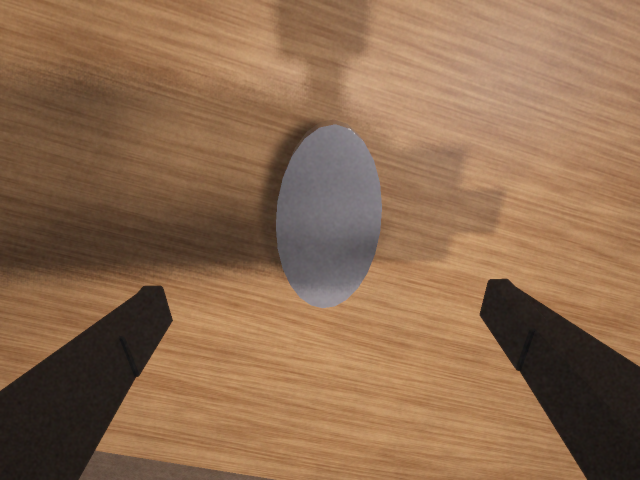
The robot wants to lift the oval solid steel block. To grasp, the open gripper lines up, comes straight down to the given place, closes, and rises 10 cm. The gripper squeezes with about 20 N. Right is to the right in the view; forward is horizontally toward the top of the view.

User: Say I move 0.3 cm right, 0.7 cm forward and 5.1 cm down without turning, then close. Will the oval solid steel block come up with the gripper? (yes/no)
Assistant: yes
